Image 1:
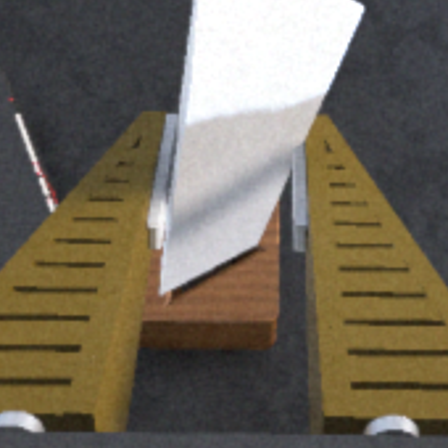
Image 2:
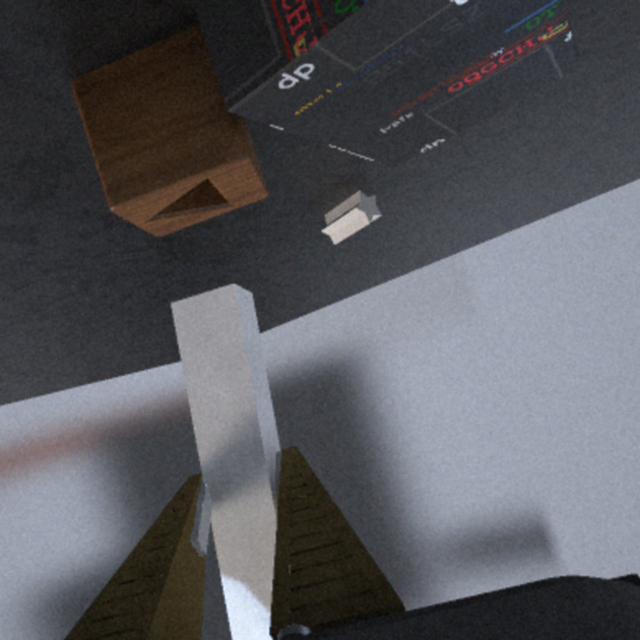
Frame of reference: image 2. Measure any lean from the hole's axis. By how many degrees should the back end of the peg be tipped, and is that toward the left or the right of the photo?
7°, toward the right.
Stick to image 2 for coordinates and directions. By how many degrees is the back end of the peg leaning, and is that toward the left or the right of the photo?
7°, toward the left.
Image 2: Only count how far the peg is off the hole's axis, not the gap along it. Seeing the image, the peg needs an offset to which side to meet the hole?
The right
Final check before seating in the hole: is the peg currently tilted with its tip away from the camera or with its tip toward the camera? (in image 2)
It is tilted with its tip 2° toward the camera.
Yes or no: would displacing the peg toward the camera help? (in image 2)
No
